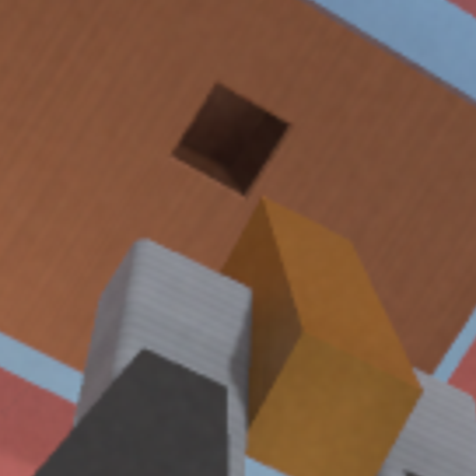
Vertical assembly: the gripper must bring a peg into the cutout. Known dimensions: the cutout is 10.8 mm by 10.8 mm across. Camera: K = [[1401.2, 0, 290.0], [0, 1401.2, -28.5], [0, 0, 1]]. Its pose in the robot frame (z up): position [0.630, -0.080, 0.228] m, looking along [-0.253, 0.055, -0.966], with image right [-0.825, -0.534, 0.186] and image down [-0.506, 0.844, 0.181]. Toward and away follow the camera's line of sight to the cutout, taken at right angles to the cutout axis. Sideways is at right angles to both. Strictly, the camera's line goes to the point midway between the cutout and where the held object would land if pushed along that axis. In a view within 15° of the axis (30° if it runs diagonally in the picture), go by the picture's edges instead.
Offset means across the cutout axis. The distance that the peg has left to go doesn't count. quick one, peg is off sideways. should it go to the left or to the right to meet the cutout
to the right
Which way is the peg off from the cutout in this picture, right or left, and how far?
Left, 0.7 mm
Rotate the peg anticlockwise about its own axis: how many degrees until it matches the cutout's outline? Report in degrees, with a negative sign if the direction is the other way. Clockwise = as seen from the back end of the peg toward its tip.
-3
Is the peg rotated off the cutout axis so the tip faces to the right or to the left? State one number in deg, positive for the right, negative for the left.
3
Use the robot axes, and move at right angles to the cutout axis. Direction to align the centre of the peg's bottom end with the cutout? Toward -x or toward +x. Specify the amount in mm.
-x, 2.5 mm
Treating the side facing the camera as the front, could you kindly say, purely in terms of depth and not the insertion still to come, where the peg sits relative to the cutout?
In front of it
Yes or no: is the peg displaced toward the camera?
Yes
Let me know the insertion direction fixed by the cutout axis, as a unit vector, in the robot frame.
[0.00, 0.00, -1.00]
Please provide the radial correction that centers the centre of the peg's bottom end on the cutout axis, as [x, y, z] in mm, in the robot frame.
[-2.5, 0.7, 0.0]
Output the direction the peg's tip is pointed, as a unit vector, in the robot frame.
[-0.12, 0.02, -0.99]
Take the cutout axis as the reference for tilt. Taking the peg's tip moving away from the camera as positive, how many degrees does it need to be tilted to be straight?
-7°
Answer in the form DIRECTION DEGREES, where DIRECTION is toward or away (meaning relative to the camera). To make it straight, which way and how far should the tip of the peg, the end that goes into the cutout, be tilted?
toward 7
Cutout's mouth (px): (231, 141)
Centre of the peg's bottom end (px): (282, 262)
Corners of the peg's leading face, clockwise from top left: (262, 195), (350, 240), (302, 328), (213, 283)
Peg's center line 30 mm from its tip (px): (320, 388)
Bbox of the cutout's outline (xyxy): [171, 83, 290, 197]
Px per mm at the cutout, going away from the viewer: 7.6
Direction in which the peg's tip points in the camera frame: [-0.10, -0.10, 0.99]
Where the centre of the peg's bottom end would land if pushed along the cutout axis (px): (218, 126)
